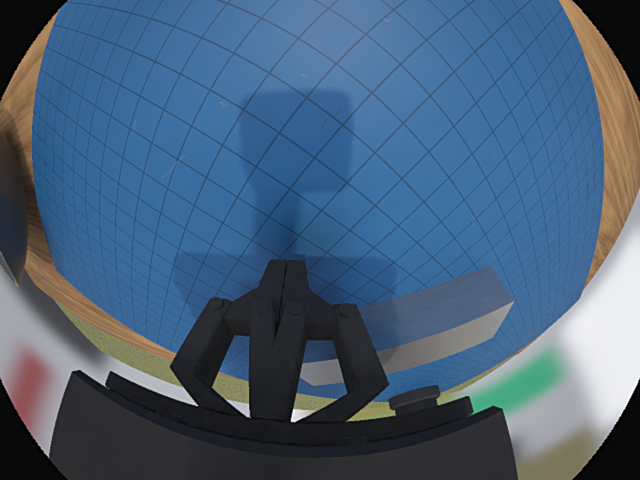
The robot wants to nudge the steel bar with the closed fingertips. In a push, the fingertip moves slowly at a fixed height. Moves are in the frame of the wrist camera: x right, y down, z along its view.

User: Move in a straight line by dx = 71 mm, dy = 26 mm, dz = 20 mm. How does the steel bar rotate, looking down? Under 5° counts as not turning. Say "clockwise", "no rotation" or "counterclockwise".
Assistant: clockwise
